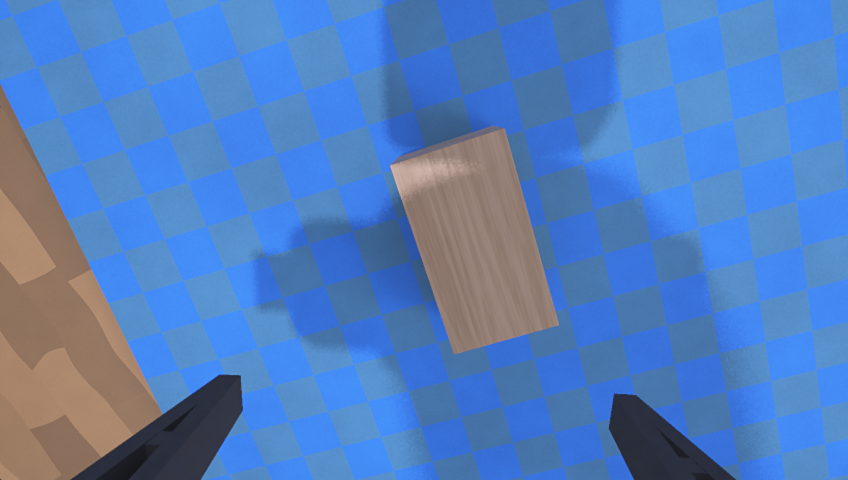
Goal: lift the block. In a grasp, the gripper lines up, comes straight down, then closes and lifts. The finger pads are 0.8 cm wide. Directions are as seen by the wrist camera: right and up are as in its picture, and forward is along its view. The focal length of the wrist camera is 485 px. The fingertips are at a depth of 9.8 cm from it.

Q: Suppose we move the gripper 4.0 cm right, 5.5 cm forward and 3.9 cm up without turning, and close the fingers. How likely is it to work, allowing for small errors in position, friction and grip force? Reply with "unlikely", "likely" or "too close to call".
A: unlikely
